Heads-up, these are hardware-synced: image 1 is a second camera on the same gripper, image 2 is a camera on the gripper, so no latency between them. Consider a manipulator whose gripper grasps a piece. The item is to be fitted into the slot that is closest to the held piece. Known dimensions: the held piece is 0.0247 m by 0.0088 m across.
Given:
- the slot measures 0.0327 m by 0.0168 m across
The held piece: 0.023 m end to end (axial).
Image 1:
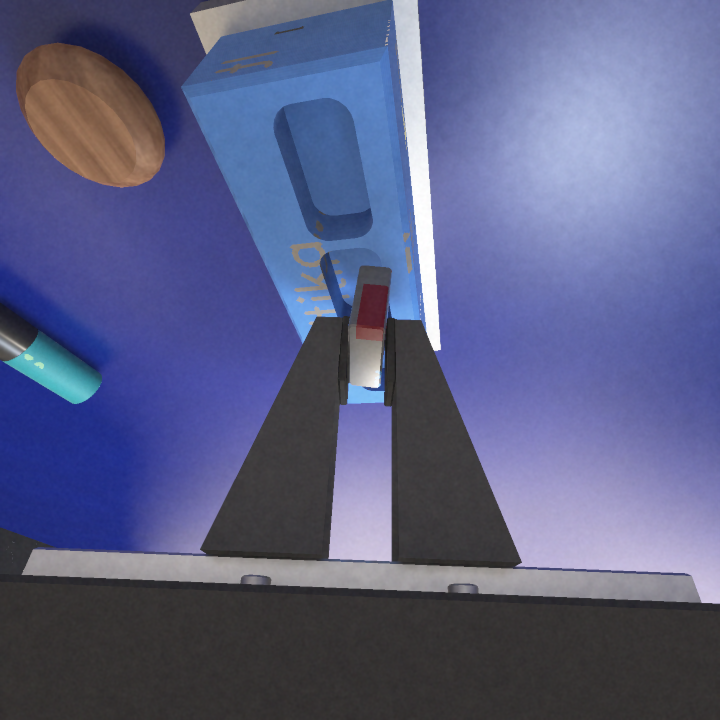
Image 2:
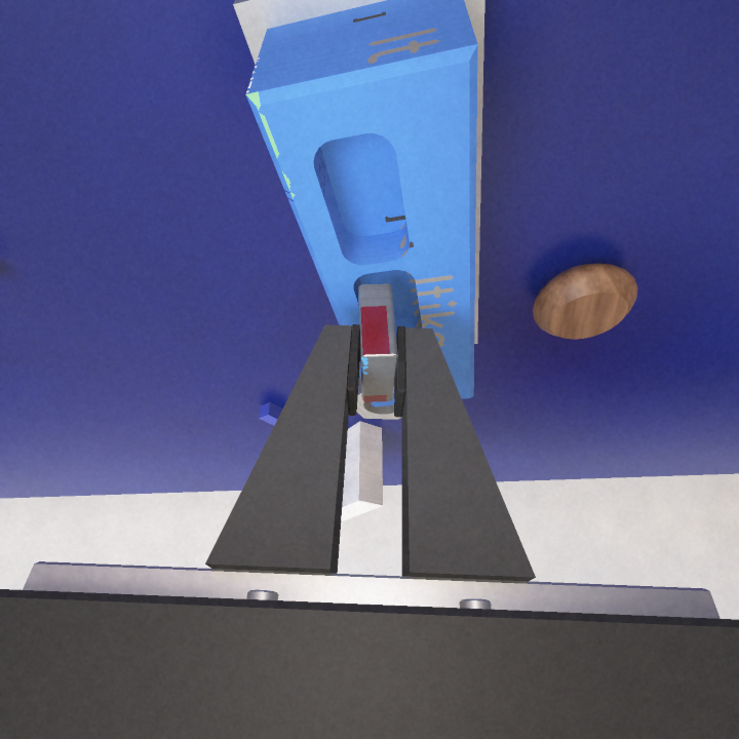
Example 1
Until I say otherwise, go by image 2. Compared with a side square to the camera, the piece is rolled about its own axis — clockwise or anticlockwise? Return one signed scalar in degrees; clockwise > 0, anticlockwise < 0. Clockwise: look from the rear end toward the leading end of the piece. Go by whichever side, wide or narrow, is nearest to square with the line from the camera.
3
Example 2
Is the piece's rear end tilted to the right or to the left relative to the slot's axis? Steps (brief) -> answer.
Leading end at [374, 312]
20 mm back along its center line: [378, 372]
If it were straight, that would be at [374, 370]
The difference has a component of 3.4 px to the right
At about 3.79 px/mm, that's 3.4 / 3.79 = 0.9 mm
Its rear end leans asin(0.9 / 20) = 3° that way, so its leading end points to the left
So: Right
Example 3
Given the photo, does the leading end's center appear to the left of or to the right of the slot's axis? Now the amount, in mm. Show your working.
Leading end at [374, 312], slot at [390, 312]
Gap along the axis ≈ 0.8 mm
Pushed straight in, it lands at [374, 310]
Its miss has a component of 16.1 px to the left
Scale that way ≈ 3.45 px/mm
Offset = 16.1 / 3.45 = 4.7 mm
So: 4.7 mm left
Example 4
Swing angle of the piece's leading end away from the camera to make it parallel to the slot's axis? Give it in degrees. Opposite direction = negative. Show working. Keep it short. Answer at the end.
If it were straight, the piece would be seen about 49° from end-on
It's seen about 52° from end-on
Its rear end leans 52 - 49 = 3° further from the camera, so its leading end points nearer to the camera
So: 3
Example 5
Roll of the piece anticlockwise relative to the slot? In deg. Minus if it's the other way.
-11
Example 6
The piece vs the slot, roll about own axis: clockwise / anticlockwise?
Clockwise
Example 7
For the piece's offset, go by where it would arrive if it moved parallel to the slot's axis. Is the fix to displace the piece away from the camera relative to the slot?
Yes
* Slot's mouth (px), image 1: [358, 294]
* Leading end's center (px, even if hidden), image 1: [374, 299]
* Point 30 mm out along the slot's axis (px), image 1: [348, 379]
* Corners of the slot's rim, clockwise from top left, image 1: [315, 252], [377, 245], [394, 329], [342, 332]
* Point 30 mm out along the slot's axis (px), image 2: [393, 403]
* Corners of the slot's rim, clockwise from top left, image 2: [349, 276], [413, 267], [424, 342], [372, 348]
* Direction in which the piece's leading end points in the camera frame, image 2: [-0.05, -0.86, 0.51]
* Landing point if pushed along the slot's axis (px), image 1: [374, 297]
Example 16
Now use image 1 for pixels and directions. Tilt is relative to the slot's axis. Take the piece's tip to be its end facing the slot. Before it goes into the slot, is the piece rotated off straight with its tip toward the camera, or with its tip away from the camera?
It's rotated with its tip away from the camera.
